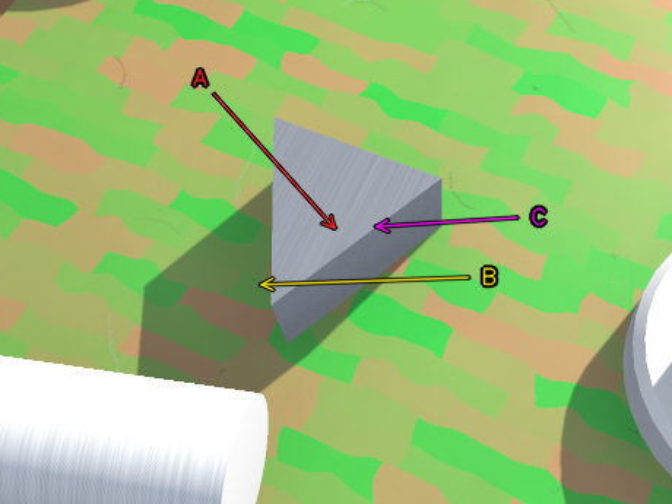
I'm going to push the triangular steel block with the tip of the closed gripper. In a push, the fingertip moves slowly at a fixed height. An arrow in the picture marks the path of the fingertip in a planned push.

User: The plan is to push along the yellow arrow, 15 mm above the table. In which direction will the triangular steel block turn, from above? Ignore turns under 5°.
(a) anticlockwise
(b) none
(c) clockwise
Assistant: c
